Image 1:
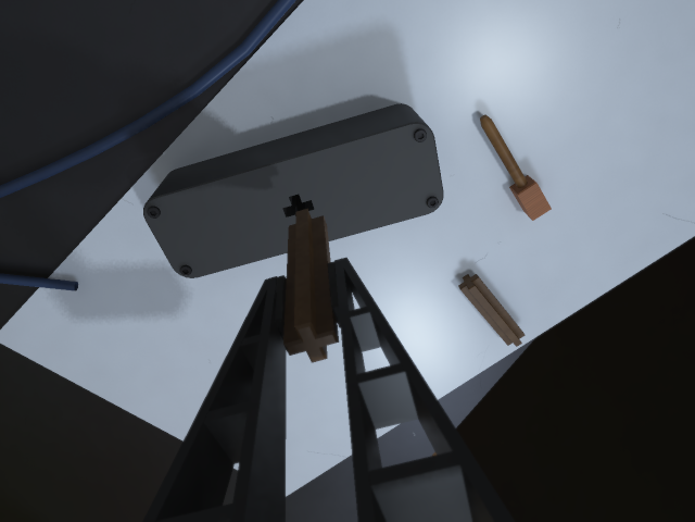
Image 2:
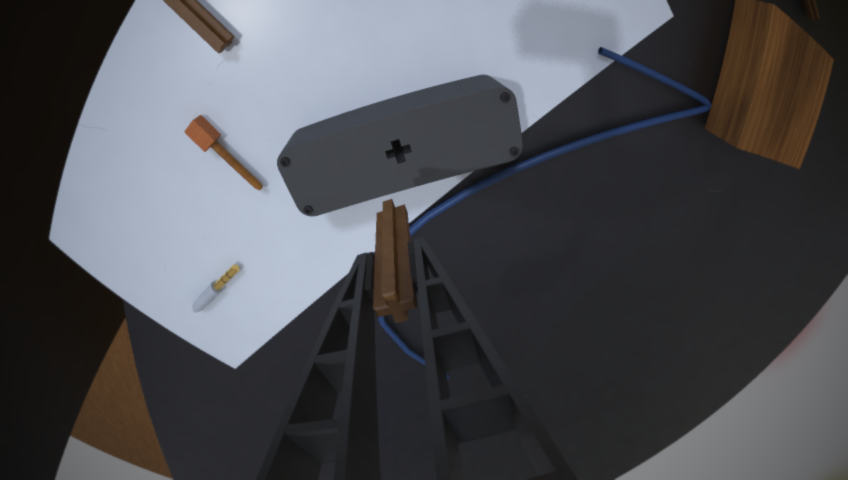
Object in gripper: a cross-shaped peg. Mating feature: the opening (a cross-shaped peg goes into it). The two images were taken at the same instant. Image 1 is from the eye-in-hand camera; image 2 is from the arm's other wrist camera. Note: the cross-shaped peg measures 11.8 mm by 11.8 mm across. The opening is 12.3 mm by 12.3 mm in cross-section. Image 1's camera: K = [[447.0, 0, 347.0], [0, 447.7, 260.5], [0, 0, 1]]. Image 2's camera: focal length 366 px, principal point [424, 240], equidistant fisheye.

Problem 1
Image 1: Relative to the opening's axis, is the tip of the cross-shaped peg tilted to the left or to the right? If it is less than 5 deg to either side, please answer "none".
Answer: none

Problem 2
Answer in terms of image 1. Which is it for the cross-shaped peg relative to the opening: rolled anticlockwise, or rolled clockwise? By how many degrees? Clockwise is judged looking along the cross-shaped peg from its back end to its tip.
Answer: 1 deg anticlockwise

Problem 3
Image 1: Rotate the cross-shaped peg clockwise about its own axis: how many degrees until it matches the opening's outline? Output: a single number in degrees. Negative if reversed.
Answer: 1

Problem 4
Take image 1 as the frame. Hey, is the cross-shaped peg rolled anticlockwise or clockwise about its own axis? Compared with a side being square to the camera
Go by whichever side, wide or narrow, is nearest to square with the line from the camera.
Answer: Anticlockwise

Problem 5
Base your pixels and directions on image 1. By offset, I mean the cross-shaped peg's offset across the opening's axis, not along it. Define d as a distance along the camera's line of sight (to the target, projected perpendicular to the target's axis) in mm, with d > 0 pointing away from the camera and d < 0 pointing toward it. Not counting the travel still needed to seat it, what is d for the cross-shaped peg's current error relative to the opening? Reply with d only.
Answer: -11

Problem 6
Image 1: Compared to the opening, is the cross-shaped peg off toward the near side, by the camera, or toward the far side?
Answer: Toward the near side, 11 mm.

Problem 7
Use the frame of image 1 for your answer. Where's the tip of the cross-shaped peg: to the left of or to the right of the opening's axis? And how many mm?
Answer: 4 mm right

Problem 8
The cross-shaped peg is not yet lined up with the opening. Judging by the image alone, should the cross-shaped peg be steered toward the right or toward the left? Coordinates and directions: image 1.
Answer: Toward the left

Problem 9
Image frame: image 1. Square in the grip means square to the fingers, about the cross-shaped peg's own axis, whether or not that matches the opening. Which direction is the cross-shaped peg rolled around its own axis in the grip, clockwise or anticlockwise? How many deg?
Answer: 1 deg anticlockwise

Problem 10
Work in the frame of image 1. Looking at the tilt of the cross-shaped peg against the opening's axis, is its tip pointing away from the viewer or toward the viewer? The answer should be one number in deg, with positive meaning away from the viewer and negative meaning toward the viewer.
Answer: -2

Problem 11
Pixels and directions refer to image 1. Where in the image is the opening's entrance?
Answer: [298, 208]

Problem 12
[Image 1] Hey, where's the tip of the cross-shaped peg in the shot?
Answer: [307, 224]

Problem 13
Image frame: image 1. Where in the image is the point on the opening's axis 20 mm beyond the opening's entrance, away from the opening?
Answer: [297, 231]

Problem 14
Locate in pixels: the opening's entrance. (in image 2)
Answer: [398, 151]

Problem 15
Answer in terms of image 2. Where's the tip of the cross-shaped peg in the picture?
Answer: [392, 211]

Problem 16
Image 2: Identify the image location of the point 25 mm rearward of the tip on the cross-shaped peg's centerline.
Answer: [393, 246]

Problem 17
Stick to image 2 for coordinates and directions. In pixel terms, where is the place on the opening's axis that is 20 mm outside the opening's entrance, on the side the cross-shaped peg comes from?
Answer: [400, 168]

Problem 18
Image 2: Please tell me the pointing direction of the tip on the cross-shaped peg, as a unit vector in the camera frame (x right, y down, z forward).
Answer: [-0.09, -0.55, 0.83]

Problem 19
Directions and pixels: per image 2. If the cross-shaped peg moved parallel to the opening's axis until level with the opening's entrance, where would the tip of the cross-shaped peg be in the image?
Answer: [390, 172]

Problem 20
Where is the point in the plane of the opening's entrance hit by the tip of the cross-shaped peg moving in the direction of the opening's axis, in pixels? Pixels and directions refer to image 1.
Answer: [307, 183]
